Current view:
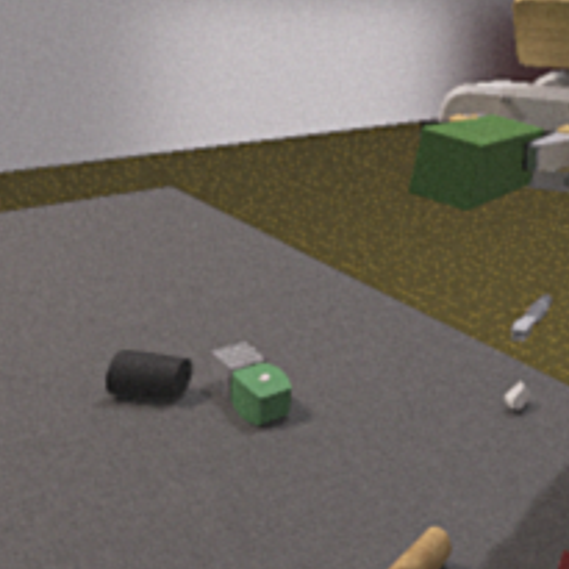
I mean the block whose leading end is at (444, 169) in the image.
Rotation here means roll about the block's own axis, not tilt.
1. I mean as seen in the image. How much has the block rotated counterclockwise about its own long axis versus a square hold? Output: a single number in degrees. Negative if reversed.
-10
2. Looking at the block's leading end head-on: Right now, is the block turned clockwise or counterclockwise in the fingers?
clockwise
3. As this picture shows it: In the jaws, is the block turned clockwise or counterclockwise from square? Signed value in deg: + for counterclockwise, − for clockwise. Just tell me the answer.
-10
